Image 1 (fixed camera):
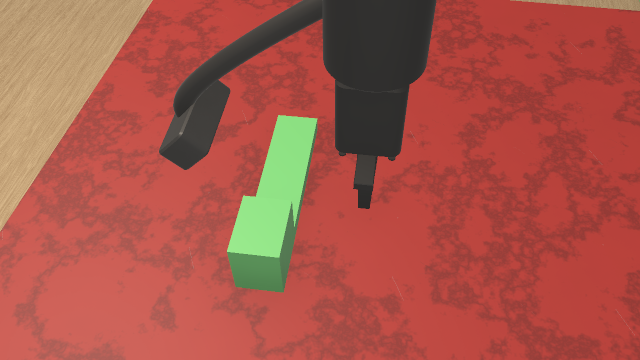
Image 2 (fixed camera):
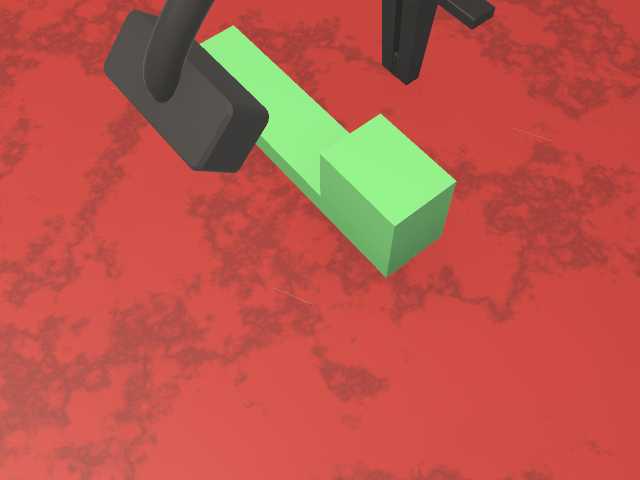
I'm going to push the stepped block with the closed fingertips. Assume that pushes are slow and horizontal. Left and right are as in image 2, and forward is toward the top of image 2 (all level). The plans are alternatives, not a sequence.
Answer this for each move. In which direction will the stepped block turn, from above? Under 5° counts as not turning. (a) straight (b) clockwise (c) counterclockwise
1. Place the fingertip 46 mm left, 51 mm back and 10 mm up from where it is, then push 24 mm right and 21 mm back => a
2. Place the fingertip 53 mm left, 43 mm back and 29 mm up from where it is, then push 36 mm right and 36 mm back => a
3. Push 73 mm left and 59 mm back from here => c
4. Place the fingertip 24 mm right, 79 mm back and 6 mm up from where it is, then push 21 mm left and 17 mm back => b
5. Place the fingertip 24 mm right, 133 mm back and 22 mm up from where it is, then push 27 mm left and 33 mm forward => a
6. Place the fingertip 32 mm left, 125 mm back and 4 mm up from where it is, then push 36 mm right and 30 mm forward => c
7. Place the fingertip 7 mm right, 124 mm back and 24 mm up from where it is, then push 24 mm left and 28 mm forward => a
